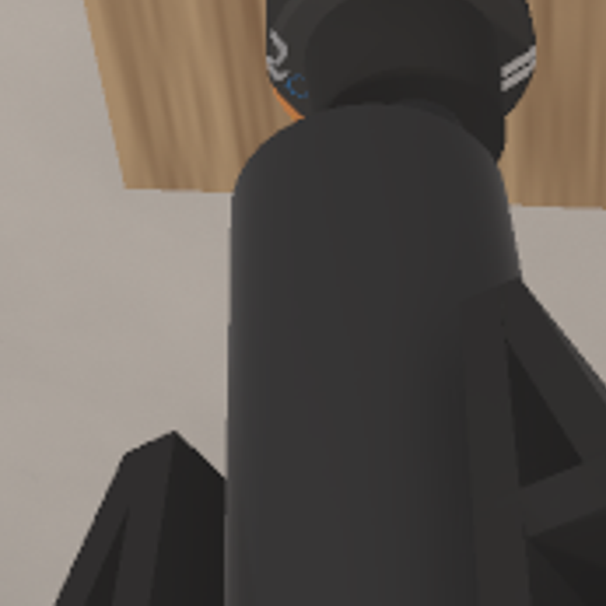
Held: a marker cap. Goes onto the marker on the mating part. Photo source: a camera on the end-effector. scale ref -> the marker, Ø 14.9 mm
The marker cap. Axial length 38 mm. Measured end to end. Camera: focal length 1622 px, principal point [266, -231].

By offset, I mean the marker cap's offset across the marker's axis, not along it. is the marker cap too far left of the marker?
yes
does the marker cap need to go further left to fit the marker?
no
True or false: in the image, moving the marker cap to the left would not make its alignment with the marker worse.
False
